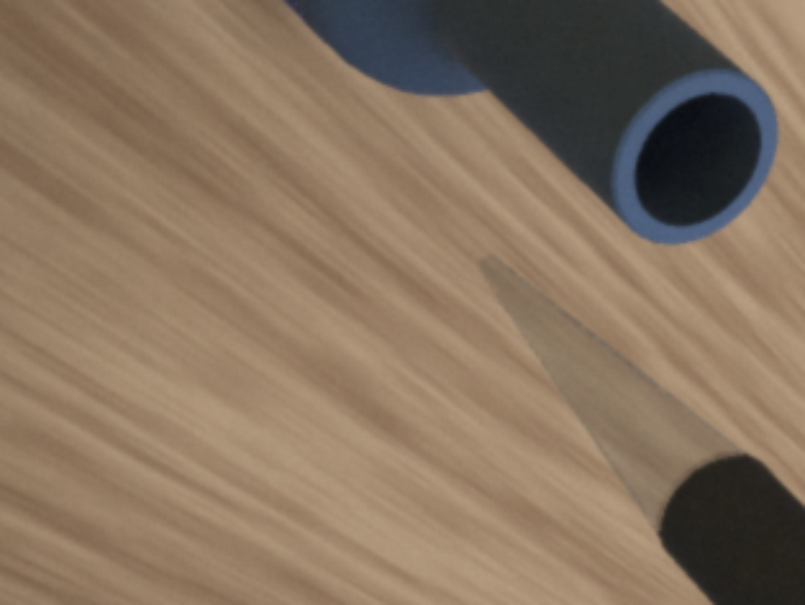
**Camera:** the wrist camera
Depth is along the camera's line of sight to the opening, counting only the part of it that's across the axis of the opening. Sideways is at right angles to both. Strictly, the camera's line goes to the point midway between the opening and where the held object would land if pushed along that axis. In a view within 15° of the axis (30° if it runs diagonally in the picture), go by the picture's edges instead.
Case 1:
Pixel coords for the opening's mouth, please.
x=699, y=161

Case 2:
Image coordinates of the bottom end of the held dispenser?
x=488, y=265

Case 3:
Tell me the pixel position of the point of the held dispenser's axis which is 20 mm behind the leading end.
x=602, y=386

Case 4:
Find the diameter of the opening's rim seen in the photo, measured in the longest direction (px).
148 px

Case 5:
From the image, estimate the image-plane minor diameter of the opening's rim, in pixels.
110 px

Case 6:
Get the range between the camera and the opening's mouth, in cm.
20.3 cm

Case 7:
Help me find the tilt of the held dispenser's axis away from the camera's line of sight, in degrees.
44°

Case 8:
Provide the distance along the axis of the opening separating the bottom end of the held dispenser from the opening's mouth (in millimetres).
8 mm

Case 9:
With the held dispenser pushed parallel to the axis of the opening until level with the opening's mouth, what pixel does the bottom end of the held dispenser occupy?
x=446, y=220

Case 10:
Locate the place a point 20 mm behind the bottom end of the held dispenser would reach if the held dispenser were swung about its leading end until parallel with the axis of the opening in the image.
x=599, y=383

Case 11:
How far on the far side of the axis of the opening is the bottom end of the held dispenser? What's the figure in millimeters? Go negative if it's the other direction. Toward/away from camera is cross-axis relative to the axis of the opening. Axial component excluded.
-18

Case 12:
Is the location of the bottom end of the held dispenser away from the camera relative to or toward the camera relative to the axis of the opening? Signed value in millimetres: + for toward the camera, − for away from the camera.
18

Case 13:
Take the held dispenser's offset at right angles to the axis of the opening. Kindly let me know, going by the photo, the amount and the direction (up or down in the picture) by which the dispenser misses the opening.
Down, 22 mm

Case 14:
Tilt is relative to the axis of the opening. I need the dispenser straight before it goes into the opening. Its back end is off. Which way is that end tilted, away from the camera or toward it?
Away from the camera.

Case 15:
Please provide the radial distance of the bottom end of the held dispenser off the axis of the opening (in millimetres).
28 mm
